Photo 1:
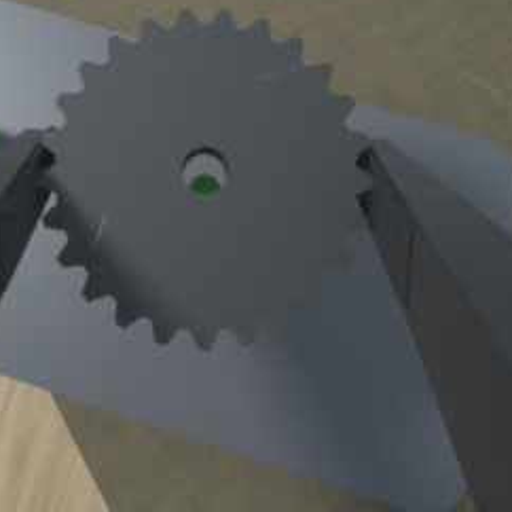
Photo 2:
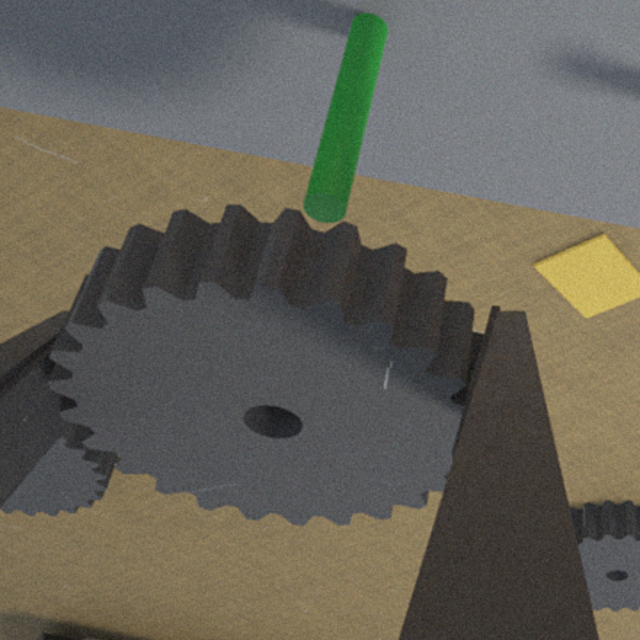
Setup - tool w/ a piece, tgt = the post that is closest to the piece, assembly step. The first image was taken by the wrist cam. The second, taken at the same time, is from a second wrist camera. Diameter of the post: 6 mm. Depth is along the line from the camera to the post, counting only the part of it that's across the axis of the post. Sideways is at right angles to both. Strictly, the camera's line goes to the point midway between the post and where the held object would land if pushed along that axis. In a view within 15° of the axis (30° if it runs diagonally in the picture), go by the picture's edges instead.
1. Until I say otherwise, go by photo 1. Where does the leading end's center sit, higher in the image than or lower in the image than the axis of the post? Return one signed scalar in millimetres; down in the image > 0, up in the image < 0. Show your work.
Leading end at [204, 176], post at [204, 190]
Gap along the axis ≈ 24.5 mm
Pushed straight on, it lands at [203, 188]
Its miss has a component of 2.1 px up in the image
Scale that way ≈ 5.46 px/mm
Offset = 2.1 / 5.46 = 0.4 mm
Final answer: -0.4
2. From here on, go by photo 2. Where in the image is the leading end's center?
[292, 347]
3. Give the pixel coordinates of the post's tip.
[324, 208]
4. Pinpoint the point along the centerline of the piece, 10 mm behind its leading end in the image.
[275, 413]
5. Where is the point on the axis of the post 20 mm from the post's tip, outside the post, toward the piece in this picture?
[297, 318]
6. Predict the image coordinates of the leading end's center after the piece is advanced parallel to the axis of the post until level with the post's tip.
[326, 210]
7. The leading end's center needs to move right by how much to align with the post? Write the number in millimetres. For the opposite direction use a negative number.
-0.3
